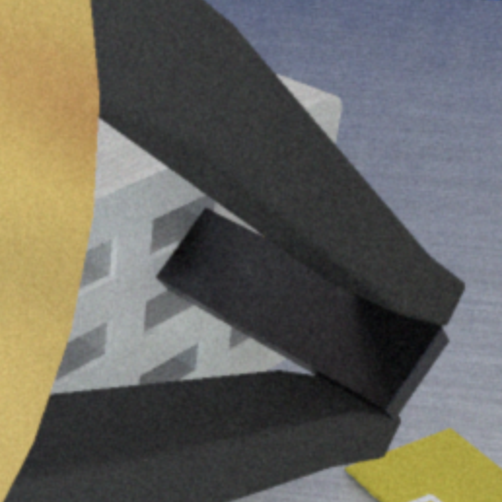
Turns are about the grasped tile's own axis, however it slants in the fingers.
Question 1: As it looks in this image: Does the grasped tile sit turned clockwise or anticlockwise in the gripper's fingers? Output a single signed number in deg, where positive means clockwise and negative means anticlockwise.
+18.8
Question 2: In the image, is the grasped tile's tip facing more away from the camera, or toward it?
away
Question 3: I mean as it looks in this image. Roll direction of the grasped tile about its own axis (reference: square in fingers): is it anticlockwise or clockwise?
clockwise
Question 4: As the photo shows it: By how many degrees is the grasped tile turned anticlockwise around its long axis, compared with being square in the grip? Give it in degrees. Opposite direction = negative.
-18.8
